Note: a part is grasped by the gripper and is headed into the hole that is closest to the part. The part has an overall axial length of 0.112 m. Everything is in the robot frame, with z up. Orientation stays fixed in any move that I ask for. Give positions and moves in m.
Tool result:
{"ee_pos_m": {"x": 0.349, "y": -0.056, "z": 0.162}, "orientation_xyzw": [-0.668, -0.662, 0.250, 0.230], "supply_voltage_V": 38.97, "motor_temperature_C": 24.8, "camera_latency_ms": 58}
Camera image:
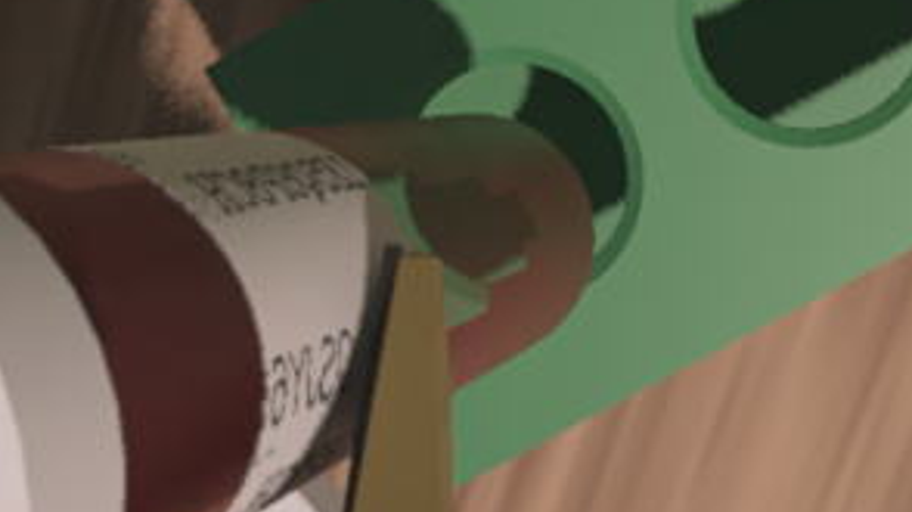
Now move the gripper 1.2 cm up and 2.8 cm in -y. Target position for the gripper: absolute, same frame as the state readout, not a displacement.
{"x": 0.349, "y": -0.084, "z": 0.174}

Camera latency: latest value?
58 ms
